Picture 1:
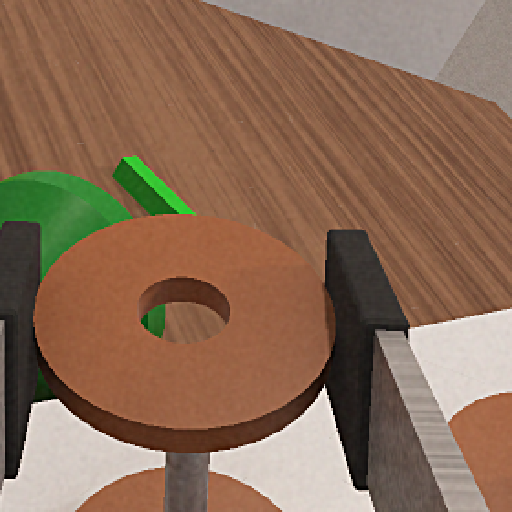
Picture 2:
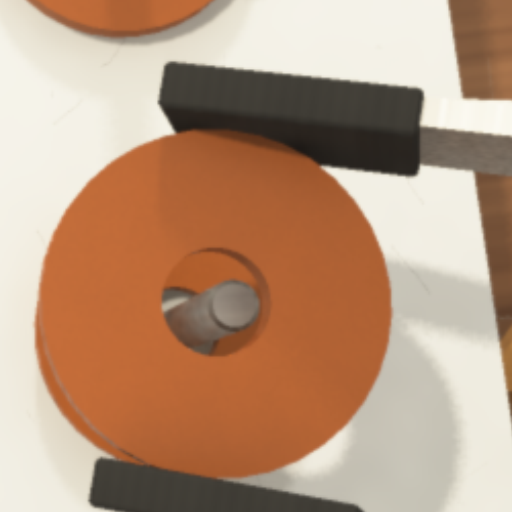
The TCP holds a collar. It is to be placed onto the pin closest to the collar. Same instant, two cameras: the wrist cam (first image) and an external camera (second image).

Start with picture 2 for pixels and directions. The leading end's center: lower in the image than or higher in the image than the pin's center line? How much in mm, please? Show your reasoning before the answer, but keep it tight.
Leading end at (209, 304), pin at (234, 305)
Gap along the axis ≈ 4.9 mm
Pushed straight on, it lands at (201, 308)
Its miss has a component of 3.2 px down in the image
Scale that way ≈ 7.98 px/mm
Offset = 3.2 / 7.98 = 0.4 mm
Final answer: lower, 0.4 mm
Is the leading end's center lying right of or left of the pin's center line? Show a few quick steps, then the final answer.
Leading end at (209, 304), pin at (234, 305)
Gap along the axis ≈ 4.9 mm
Pushed straight on, it lands at (201, 308)
Its miss has a component of 33.0 px left
Scale that way ≈ 8.0 px/mm
Offset = 33.0 / 8.0 = 4.1 mm
Final answer: left
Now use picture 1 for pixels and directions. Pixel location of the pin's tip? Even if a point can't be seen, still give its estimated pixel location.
(190, 381)
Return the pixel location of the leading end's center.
(182, 333)
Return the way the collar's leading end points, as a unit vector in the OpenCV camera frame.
[0.01, 0.89, 0.46]
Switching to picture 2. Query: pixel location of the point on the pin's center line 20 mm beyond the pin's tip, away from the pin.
(270, 289)
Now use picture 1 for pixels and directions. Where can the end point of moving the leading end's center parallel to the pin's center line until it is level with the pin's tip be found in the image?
(182, 359)
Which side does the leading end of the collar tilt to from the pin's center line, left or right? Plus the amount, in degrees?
right, 1°
